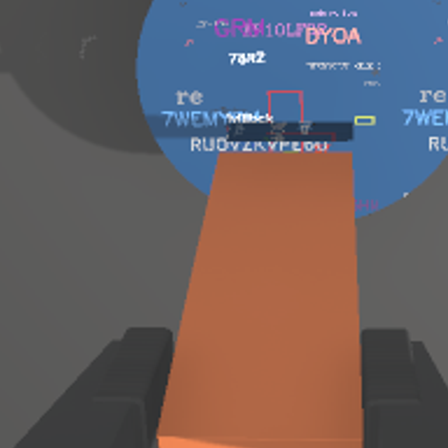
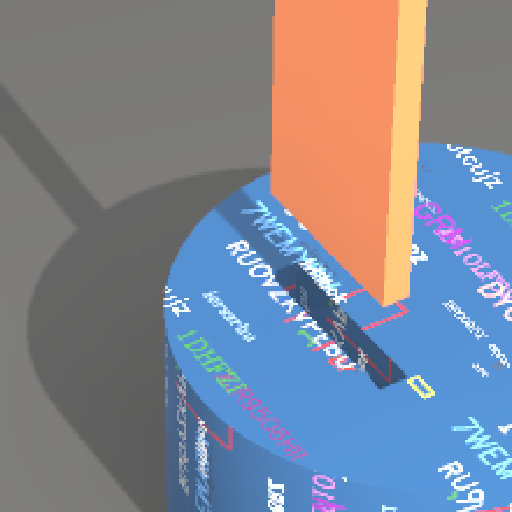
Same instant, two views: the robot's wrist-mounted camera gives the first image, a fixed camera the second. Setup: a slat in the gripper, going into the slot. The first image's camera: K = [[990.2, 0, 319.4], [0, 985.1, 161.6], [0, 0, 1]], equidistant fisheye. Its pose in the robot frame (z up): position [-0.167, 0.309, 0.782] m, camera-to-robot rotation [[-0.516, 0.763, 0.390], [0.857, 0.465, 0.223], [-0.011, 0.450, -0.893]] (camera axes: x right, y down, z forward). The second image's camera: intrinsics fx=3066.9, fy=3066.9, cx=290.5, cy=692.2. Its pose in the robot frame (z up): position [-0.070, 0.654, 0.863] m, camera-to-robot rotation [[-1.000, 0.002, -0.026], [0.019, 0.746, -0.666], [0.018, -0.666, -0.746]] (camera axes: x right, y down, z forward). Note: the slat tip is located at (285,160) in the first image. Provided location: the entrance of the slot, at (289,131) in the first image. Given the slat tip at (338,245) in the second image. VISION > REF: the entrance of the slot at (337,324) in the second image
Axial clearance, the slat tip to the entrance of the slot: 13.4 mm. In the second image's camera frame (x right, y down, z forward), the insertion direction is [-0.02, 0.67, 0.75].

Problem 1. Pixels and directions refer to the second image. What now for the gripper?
It's lined up and straight, so slide it straight in.
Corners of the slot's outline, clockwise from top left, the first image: (225,122), (353,121), (353,140), (226,141)
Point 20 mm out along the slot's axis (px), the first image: (285,175)
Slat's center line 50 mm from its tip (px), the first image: (272,304)
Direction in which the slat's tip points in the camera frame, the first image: [0.01, -0.45, 0.89]
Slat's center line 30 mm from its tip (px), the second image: (346,54)
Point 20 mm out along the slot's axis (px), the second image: (341,205)
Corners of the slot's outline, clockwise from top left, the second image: (268,273), (296,262), (408,377), (379,389)
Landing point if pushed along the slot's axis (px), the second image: (335,323)
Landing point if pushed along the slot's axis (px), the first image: (288,132)
